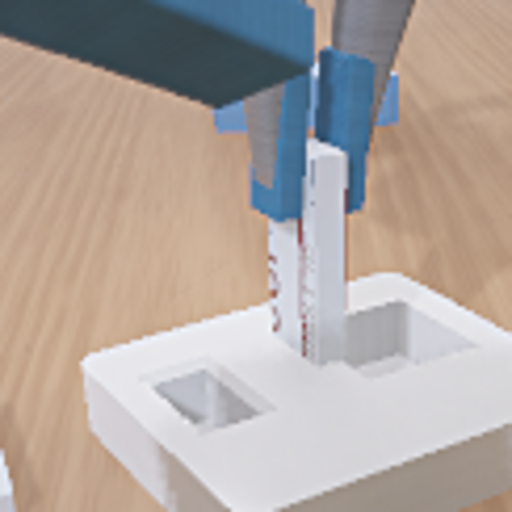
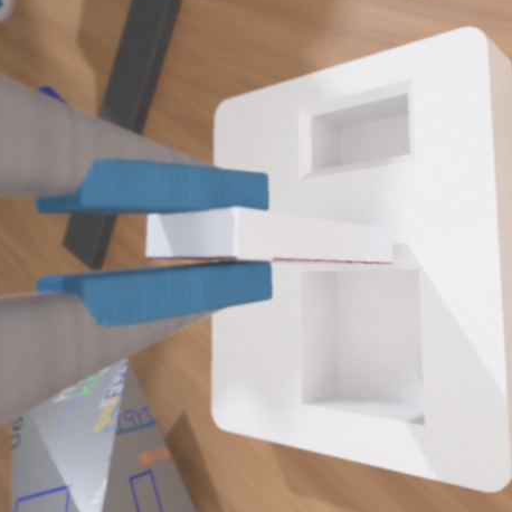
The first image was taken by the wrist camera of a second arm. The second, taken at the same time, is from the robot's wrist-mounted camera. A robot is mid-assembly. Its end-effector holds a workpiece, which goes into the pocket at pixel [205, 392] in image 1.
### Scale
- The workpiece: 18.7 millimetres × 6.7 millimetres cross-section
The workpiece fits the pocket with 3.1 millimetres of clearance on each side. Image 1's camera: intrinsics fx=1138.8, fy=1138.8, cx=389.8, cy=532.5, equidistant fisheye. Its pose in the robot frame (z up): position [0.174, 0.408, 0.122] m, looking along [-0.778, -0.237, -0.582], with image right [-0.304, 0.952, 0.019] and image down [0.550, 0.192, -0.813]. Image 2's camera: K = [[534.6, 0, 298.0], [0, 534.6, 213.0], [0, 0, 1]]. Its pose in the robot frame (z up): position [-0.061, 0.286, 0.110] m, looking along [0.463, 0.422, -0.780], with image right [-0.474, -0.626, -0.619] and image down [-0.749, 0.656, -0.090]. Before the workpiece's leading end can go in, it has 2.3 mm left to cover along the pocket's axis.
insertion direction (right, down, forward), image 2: [0.62, 0.09, 0.78]
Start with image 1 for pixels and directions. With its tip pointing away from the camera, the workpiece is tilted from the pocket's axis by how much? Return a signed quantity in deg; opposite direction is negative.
-1
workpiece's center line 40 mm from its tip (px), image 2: x=205, y=236
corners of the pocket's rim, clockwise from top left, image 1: x=148, y=377, x=204, y=360, x=265, y=408, x=205, y=427
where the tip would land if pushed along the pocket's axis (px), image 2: x=357, y=247
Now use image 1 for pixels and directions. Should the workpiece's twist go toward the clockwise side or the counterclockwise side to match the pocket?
counterclockwise
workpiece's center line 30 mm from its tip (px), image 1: x=305, y=209
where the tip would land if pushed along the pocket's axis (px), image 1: x=309, y=357
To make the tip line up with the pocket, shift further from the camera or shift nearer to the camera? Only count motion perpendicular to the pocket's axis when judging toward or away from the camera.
nearer
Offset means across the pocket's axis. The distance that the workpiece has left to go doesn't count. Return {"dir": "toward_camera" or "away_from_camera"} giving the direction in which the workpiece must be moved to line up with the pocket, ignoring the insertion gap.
{"dir": "toward_camera"}
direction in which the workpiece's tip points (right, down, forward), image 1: [-0.01, 0.82, 0.57]
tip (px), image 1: x=308, y=347
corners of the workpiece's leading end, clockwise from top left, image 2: x=314, y=232, x=393, y=229, x=393, y=264, x=314, y=263
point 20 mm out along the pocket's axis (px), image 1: x=198, y=299
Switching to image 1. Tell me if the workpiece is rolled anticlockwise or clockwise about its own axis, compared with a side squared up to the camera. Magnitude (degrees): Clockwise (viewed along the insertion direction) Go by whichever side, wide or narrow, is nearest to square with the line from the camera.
anticlockwise, 30 deg
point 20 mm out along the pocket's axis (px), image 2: x=293, y=109
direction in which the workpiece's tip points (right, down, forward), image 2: [0.61, 0.09, 0.79]
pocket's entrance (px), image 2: x=351, y=132
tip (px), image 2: x=351, y=247
